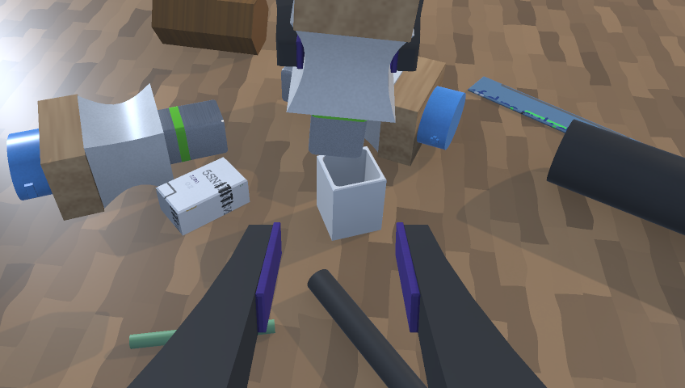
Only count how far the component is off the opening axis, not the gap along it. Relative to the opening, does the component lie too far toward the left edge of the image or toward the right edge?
It lies too far toward the left edge.

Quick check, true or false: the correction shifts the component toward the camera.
False

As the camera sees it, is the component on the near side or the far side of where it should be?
the near side

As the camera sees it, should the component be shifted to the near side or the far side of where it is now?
the far side

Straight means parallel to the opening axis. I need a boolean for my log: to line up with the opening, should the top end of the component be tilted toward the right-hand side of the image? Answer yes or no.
no

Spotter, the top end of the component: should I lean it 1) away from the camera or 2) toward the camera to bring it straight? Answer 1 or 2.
1

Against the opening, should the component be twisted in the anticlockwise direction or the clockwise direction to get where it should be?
anticlockwise

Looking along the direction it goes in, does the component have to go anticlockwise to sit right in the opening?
Yes

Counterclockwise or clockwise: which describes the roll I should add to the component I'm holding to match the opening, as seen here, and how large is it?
Counterclockwise, 20°.
